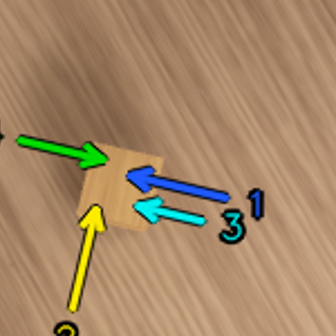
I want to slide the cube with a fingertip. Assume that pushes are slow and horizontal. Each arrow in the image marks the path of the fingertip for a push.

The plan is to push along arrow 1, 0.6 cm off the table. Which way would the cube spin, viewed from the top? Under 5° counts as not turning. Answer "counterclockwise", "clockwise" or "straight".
counterclockwise
